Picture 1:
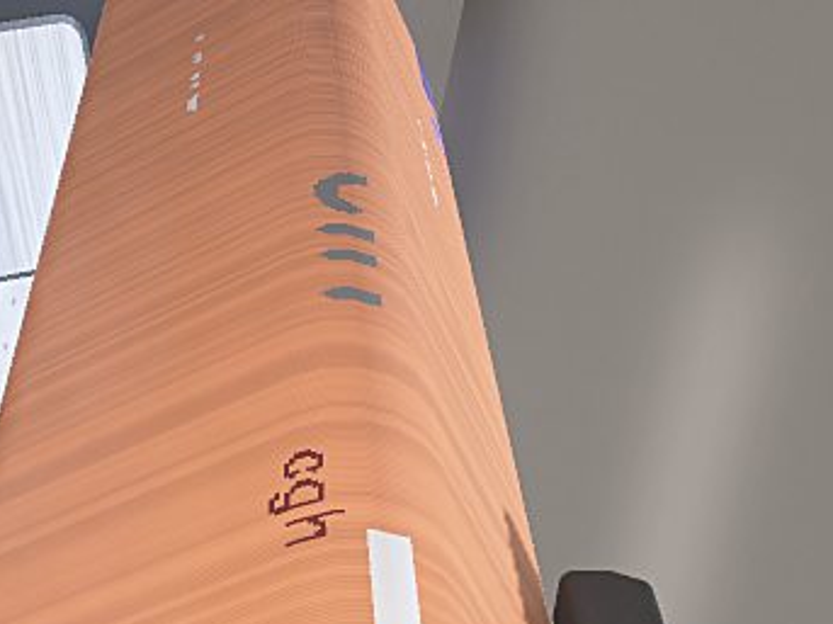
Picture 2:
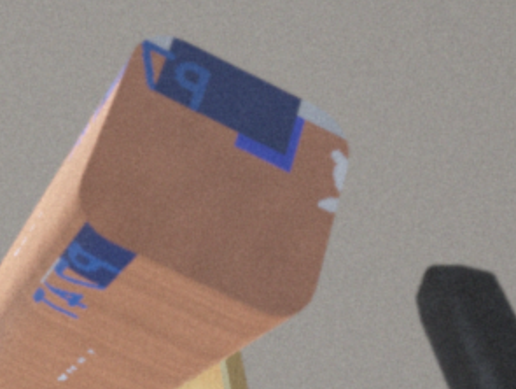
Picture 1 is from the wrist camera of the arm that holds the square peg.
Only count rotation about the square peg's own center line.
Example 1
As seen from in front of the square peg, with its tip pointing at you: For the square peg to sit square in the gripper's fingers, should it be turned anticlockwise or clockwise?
Anticlockwise
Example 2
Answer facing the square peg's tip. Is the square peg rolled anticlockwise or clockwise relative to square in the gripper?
Clockwise
